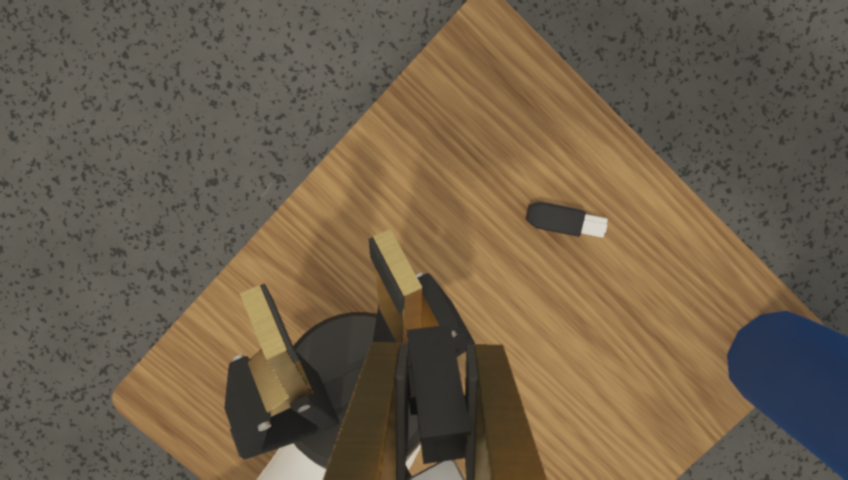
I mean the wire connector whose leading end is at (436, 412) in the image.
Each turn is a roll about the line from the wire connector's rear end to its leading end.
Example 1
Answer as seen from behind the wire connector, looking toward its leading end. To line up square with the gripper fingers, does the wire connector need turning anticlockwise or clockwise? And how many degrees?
9° clockwise
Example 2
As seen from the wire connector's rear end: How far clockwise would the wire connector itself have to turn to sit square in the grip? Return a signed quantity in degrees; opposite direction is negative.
+9
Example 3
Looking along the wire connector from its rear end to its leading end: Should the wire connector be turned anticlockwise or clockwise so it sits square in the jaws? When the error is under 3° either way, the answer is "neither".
Clockwise
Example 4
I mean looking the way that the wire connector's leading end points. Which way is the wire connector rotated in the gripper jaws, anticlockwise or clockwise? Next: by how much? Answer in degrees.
9° anticlockwise
